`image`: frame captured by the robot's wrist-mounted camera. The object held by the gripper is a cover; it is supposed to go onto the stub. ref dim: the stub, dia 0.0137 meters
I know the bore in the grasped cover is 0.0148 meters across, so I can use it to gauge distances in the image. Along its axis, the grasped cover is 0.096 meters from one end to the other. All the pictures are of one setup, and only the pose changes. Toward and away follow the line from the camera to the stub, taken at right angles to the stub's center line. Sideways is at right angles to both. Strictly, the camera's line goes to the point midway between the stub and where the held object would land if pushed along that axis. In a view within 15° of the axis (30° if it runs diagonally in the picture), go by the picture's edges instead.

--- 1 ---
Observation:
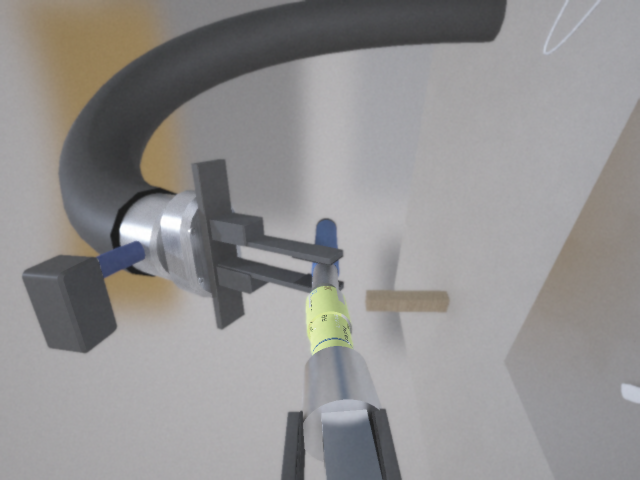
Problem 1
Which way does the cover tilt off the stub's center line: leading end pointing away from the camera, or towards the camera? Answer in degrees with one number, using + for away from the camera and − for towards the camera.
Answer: -2
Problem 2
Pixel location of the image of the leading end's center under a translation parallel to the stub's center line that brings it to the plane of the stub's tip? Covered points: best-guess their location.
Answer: [325, 295]

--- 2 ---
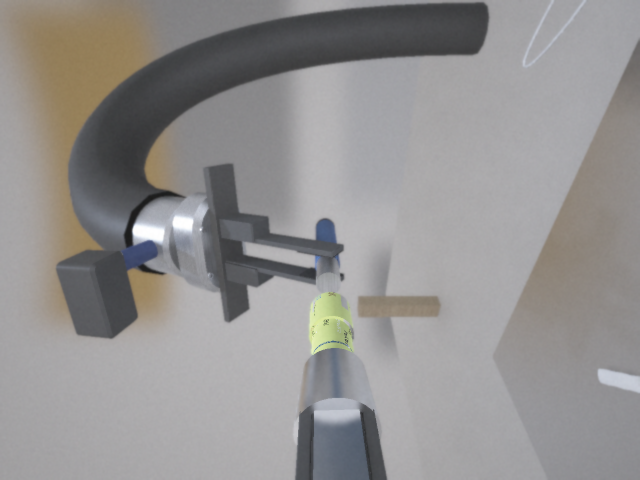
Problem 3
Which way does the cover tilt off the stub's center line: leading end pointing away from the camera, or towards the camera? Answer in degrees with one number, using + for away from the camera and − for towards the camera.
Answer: 0
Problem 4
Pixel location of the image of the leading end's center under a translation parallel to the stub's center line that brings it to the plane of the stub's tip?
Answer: [328, 283]

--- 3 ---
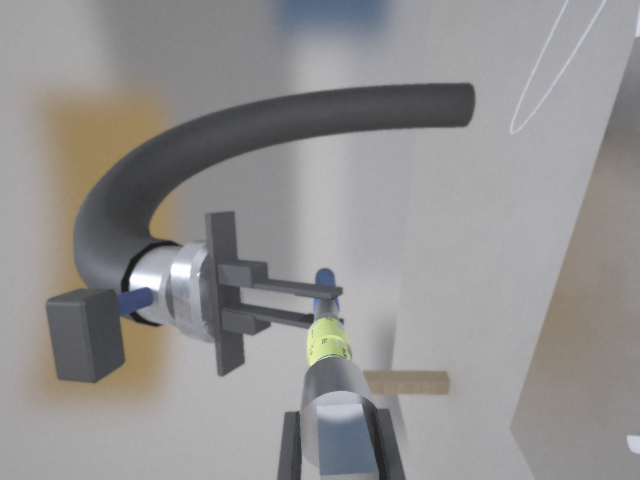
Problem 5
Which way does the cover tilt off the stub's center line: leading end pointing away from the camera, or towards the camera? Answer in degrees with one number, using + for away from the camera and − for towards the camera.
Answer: 0
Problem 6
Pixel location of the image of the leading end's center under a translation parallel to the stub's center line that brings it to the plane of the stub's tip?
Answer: [326, 324]

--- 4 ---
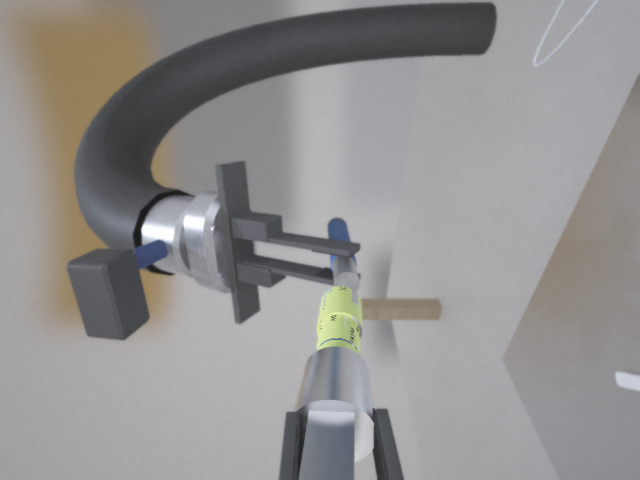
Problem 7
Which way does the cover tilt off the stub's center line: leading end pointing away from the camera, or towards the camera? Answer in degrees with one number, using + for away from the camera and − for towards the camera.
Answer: -2
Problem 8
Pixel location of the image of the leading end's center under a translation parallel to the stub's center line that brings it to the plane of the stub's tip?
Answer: [338, 282]

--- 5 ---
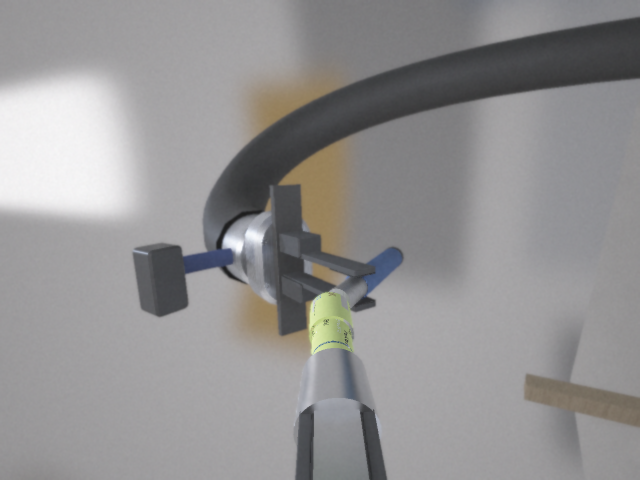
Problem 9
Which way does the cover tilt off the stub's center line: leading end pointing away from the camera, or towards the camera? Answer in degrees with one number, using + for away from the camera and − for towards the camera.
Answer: 14
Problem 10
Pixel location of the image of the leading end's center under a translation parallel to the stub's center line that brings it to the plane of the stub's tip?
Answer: [341, 300]

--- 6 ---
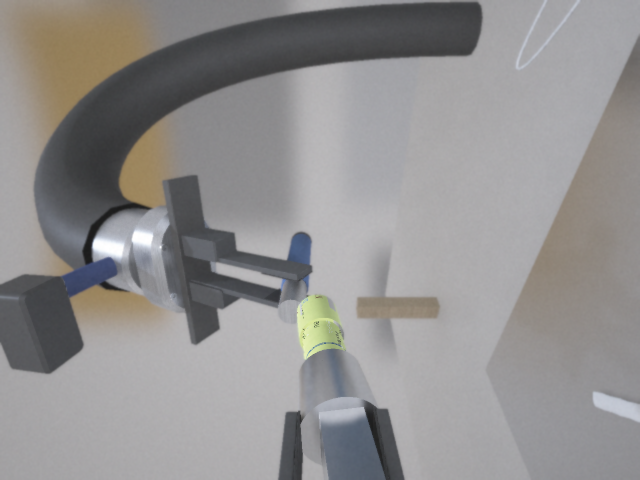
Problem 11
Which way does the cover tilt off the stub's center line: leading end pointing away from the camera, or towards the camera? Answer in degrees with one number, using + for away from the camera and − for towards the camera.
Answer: 2
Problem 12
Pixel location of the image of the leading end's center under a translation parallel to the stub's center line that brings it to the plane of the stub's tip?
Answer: [316, 305]
